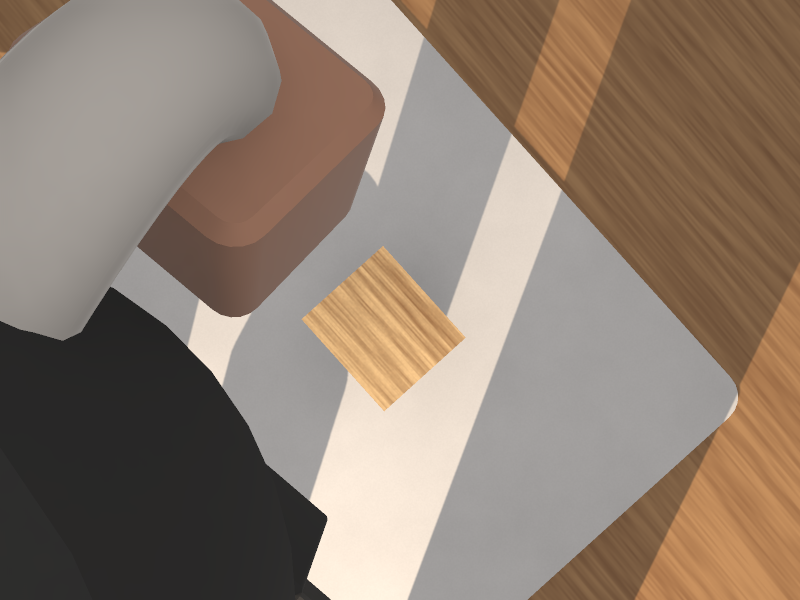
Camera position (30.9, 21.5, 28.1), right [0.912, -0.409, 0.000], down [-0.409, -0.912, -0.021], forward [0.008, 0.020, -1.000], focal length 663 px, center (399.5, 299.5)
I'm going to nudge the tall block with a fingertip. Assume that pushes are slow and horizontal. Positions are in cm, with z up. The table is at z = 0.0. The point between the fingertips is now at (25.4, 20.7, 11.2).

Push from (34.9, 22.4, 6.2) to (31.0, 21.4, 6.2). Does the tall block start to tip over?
Yes
